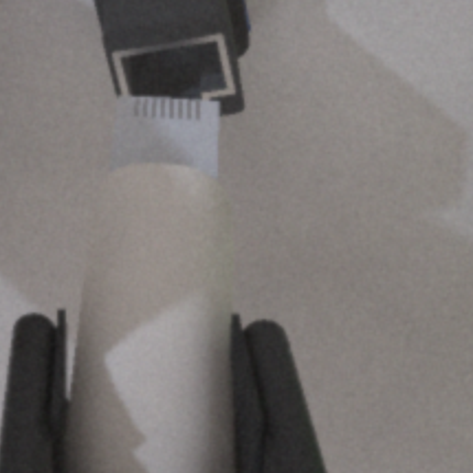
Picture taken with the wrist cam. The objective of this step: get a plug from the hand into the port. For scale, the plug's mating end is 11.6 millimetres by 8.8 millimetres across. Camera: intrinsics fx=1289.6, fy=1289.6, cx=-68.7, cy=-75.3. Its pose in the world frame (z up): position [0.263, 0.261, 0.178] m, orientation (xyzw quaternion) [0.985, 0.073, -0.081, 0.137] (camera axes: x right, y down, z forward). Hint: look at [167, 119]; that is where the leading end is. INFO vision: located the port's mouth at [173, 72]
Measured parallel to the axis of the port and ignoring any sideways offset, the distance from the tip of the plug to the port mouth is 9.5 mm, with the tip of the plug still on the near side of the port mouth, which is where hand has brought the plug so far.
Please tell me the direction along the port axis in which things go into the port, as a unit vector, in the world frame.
[-0.07, 0.17, -0.98]
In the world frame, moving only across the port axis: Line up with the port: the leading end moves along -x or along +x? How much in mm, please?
0.9 mm +x
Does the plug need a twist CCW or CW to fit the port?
It needs a 12° twist CCW.
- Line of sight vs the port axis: 32°
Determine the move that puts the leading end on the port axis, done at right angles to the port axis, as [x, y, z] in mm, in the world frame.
[0.9, 0.7, 0.1]
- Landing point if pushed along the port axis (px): [165, 76]
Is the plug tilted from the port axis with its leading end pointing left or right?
Right
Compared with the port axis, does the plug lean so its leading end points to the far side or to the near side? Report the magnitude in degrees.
4° to the near side
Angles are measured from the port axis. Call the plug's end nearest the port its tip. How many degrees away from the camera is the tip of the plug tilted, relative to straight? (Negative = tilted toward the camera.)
-4°
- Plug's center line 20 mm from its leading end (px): [160, 237]
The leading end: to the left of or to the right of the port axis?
Left
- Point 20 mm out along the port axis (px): [179, 168]
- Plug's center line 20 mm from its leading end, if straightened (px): [173, 226]
